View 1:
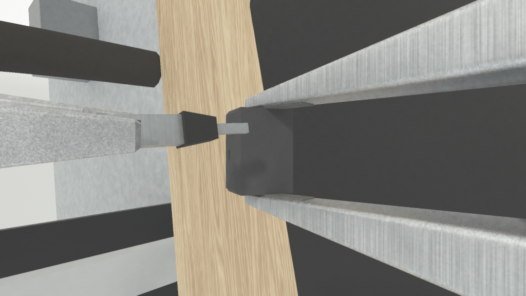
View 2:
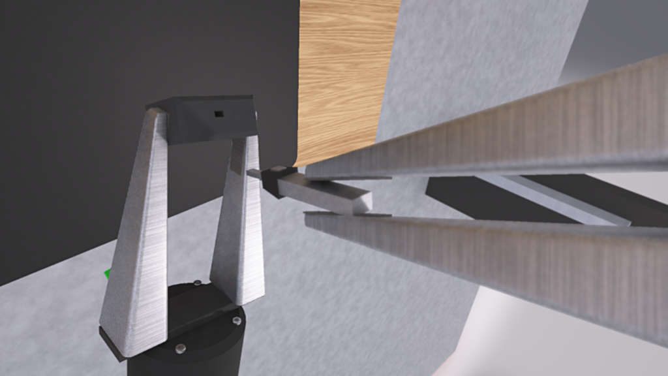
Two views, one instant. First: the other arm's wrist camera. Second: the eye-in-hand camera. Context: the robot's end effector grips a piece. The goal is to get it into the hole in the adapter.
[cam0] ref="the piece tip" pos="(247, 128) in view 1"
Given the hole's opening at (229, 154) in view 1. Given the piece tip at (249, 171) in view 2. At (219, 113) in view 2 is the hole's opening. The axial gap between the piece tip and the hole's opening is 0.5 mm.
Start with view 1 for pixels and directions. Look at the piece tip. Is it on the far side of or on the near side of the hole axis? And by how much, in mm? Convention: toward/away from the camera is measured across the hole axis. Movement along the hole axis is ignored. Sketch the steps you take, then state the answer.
View 1: leading end at (247, 128), hole at (229, 154)
View 2: leading end at (249, 171), hole at (219, 113)
Let g be the gap along the axis, d the offset away from view 1's camera, and s the offset downward in view 1
s ≈ -11.4 mm
In view 1 it looks -7.1 mm out along the axis: 0.96 g + 0.28 d + 0.01 s = -7.1
In view 2 it looks 27.5 mm across the axis (down is positive): -0.99 d - 0.15 s = 27.5
Solving: g = 0.3 mm, d = -26.1 mm
So: Near side, 26.1 mm
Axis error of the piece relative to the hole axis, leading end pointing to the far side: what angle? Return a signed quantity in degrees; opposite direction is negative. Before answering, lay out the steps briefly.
If it were straight, the piece would be seen about 70° from end-on
It's seen about 59° from end-on
Its back end leans 70 - 59 = 11° to the near side, so its leading end points to the far side
So: 11
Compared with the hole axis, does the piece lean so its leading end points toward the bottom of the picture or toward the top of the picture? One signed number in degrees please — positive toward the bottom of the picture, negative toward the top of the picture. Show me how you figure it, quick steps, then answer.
Leading end at (247, 128)
30 mm back along its center line: (171, 130)
If it were straight, that would be at (167, 126)
The difference has a component of 5.1 px toward the bottom of the picture
At about 2.86 px/mm, that's 5.1 / 2.86 = 1.8 mm
Its back end leans asin(1.8 / 30) = 3° that way, so its leading end points toward the top of the picture
So: -3
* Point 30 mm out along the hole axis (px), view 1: (161, 155)
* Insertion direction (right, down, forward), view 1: [0.92, 0.00, 0.38]
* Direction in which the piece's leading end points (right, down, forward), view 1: [0.83, -0.06, 0.55]
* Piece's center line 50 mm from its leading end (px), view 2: (327, 194)
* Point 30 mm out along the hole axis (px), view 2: (264, 104)
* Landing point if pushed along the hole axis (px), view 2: (248, 171)
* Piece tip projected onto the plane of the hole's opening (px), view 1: (248, 128)
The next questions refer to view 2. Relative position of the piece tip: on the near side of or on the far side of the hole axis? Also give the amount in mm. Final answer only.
Far side, 10.6 mm
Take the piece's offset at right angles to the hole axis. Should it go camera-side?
Yes.
